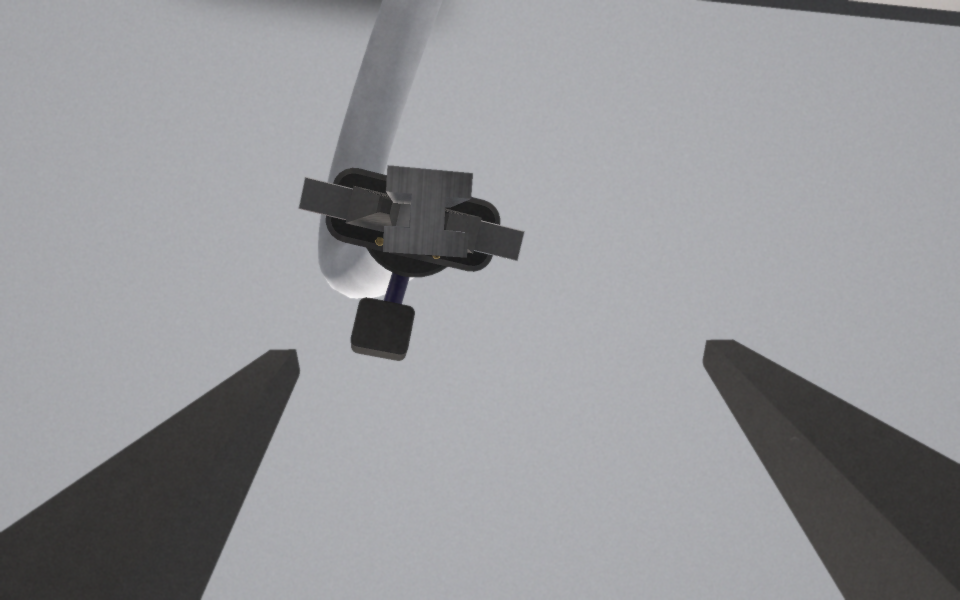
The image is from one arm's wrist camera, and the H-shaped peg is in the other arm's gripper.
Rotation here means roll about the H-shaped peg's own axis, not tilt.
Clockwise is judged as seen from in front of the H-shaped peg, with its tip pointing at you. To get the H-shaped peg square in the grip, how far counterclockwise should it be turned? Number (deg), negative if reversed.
-9

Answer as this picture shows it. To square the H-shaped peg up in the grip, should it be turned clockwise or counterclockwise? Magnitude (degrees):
9 degrees clockwise
